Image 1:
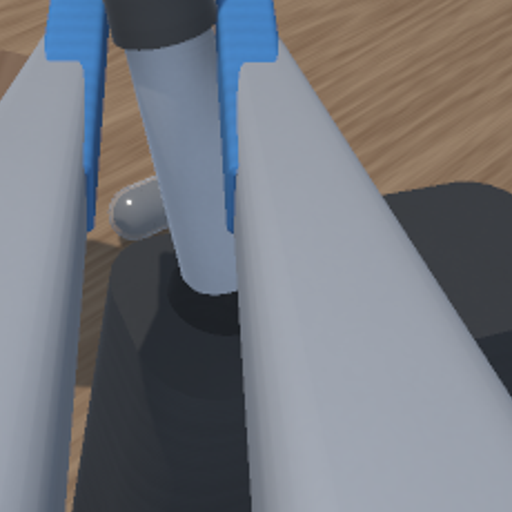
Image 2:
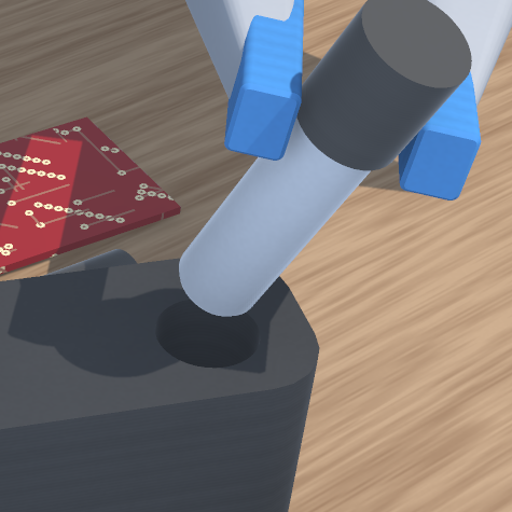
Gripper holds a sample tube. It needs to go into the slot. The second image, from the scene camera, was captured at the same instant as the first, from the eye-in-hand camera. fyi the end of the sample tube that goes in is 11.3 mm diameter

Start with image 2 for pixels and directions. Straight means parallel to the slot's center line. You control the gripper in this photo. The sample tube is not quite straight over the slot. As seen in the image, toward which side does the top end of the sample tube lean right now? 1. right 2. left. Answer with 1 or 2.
1
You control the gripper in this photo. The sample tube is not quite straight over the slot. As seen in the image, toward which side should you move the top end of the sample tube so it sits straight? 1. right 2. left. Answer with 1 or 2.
2
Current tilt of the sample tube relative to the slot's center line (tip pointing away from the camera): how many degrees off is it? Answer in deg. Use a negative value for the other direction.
12
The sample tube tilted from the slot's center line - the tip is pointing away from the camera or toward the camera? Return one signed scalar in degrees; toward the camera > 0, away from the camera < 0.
-12
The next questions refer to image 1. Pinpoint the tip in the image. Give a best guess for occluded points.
(225, 270)
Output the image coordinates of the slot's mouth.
(217, 294)
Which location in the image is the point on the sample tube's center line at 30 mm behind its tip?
(173, 58)
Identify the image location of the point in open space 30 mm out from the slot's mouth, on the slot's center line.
(256, 111)
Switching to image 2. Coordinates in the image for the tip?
(215, 283)
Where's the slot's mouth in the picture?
(207, 332)
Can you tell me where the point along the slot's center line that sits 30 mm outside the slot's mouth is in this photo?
(233, 144)
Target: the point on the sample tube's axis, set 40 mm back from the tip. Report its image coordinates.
(372, 91)
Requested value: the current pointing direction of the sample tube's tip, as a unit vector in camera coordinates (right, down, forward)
[-0.36, 0.52, 0.78]
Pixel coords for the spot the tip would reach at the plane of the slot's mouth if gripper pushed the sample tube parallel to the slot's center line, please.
(209, 321)
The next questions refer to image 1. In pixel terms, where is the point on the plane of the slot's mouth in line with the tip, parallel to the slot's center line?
(217, 307)
